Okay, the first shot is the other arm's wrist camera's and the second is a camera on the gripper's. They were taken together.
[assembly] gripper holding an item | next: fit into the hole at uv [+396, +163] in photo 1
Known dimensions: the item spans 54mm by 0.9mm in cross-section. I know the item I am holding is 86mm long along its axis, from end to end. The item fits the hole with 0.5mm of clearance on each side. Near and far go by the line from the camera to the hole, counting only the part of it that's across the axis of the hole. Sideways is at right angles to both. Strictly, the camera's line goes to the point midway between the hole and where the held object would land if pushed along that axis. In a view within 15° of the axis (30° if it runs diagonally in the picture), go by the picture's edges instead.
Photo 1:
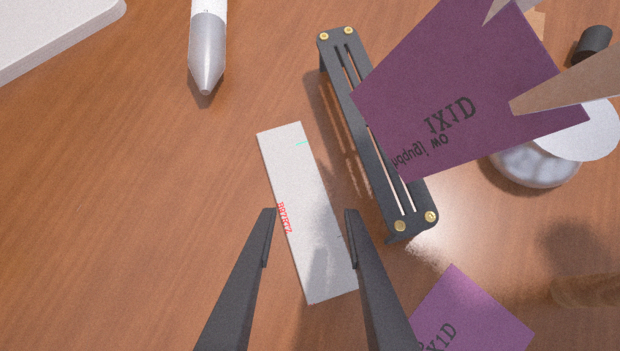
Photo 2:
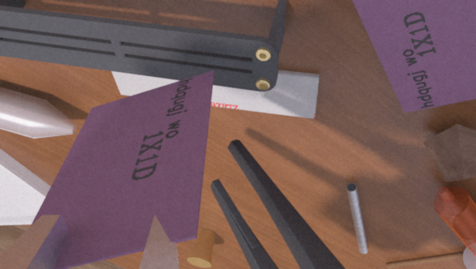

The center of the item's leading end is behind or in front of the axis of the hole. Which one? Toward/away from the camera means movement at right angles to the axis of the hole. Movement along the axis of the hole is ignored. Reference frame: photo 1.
behind
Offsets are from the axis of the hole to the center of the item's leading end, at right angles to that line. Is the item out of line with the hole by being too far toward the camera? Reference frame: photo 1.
No
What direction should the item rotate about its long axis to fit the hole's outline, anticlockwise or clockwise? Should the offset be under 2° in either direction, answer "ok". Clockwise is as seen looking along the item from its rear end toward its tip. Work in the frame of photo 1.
clockwise
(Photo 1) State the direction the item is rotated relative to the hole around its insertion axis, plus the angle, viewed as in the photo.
counterclockwise, 18.6°
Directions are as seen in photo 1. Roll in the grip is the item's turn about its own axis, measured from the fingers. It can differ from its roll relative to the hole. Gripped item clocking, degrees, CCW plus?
+18.6°
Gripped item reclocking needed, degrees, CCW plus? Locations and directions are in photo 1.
-18.6°
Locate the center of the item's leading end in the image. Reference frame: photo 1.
(377, 139)
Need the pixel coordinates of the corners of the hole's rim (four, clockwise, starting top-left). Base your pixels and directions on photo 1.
(377, 122), (380, 121), (418, 209), (414, 210)
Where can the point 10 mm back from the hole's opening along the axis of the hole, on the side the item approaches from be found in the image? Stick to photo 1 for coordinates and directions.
(400, 156)
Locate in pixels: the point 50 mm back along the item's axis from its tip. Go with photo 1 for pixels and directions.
(445, 95)
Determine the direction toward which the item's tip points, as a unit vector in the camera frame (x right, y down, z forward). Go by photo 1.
[-0.33, 0.23, 0.92]
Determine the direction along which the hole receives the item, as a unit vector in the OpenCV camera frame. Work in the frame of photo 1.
[0.02, 0.36, 0.93]
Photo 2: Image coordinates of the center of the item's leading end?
(151, 90)
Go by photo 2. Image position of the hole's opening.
(184, 52)
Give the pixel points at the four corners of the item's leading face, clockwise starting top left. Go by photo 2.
(95, 106), (210, 71), (211, 73), (96, 108)
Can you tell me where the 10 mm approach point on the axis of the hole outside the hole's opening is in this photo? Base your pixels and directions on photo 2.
(177, 69)
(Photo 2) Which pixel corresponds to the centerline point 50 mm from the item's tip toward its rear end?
(125, 168)
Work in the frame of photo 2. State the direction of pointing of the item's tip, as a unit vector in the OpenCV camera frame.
[0.00, -0.58, 0.81]
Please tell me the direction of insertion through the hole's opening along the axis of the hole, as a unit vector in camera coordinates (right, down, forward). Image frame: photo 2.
[0.21, -0.78, 0.58]
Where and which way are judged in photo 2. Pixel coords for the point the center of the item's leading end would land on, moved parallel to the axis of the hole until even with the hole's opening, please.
(162, 66)
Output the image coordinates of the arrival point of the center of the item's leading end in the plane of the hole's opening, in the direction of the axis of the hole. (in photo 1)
(372, 150)
